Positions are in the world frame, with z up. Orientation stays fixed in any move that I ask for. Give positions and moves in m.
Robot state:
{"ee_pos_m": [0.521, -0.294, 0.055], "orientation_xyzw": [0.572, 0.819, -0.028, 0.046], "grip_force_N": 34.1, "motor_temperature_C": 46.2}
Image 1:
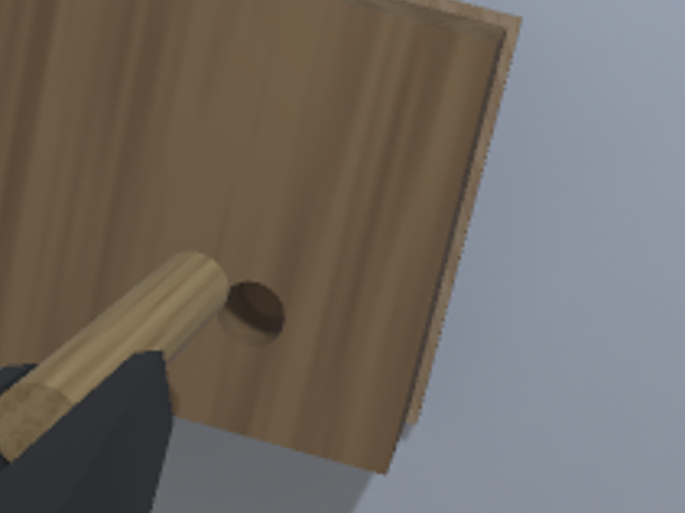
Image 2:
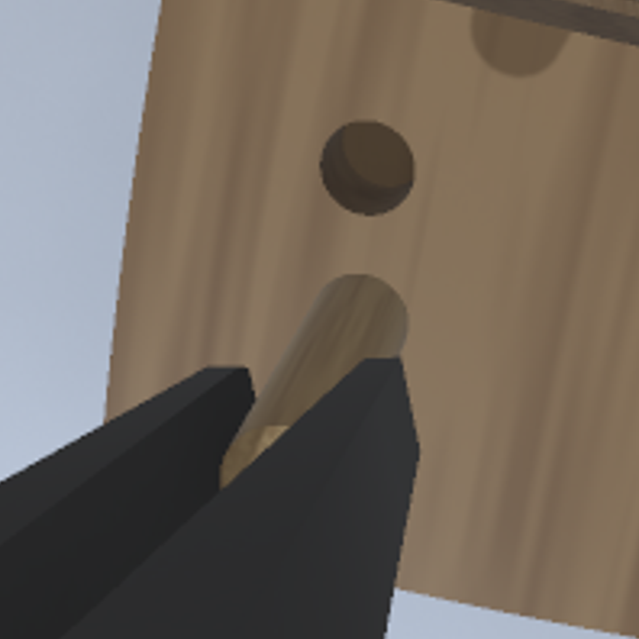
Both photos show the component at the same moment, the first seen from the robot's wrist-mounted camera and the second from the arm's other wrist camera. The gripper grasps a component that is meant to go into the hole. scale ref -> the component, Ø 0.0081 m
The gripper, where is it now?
[0.521, -0.294, 0.055]
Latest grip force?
34.1 N
